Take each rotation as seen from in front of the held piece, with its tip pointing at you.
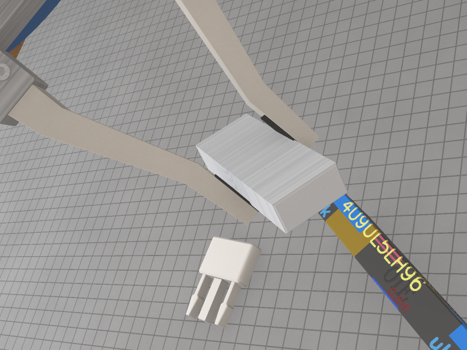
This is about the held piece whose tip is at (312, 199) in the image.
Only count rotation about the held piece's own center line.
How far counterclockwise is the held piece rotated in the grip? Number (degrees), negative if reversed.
-20.9
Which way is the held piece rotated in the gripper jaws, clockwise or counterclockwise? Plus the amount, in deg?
20.9 degrees clockwise
